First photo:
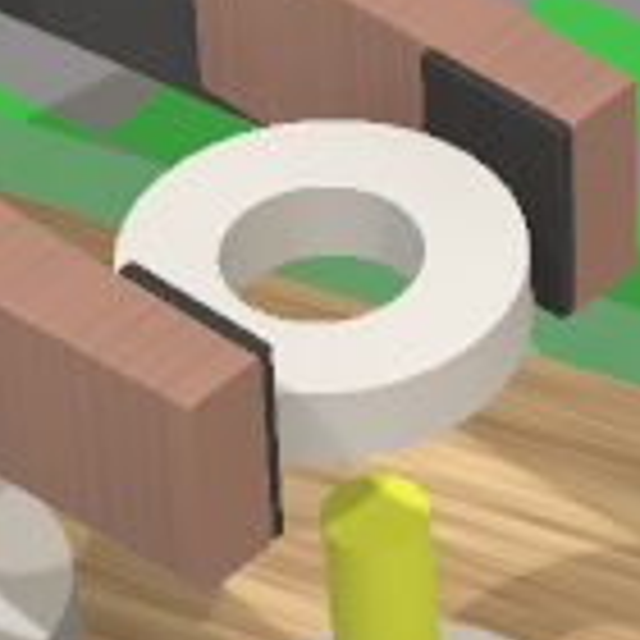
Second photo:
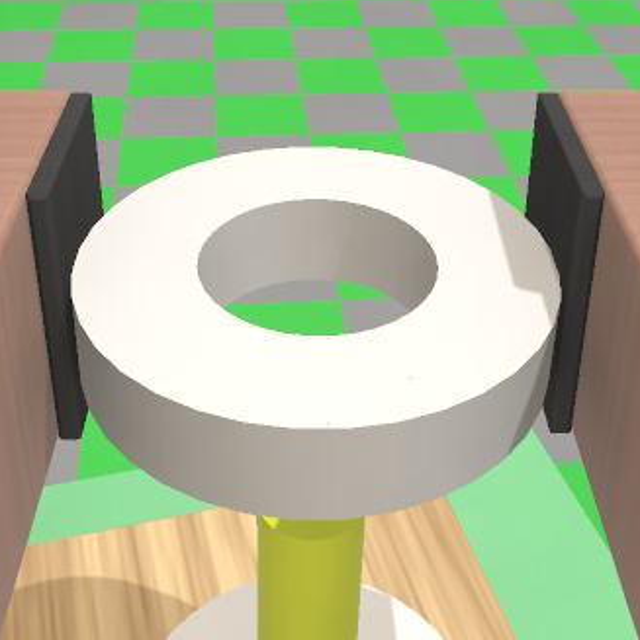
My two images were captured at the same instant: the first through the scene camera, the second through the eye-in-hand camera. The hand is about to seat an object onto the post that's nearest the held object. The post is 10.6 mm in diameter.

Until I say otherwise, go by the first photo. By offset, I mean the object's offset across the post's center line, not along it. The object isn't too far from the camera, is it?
Yes, it is.
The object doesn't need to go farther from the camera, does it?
No, it doesn't.
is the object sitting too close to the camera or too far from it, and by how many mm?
too far from the camera, 3 mm
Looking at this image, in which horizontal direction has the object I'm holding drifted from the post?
To the left.
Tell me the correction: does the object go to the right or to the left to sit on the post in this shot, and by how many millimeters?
To the right, 3 millimeters
